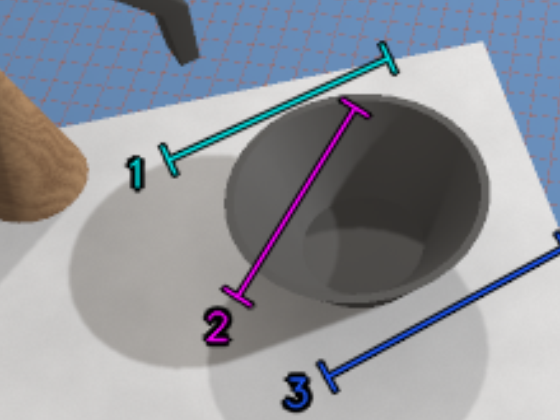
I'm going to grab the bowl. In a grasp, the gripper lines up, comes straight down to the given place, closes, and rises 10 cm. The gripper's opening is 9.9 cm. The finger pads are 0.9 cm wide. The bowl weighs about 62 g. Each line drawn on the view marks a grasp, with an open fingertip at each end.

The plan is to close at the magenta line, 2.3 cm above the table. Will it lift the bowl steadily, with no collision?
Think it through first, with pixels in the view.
Open fingertips: (237, 296) and (355, 107)
Way in: clear.
The fingers overlap it by 1.4 cm from their tips.
Width at the pads: 8.7 cm
Once gripped, the pads press on it about 20° from head-on.
Weight: about 62 g
Center of mass: (361, 225), 2.6 cm horizontally from the middle of where it's gripped
The pads can hold that.
Answer: Yes
